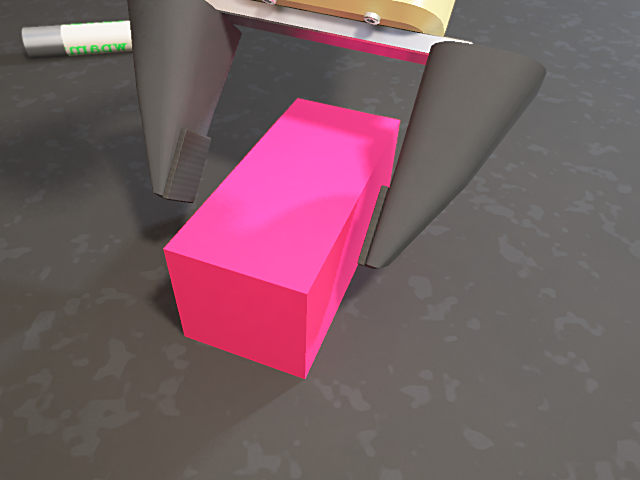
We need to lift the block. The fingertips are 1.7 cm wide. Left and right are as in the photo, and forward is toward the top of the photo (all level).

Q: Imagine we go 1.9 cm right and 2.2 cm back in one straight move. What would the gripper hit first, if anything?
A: The block
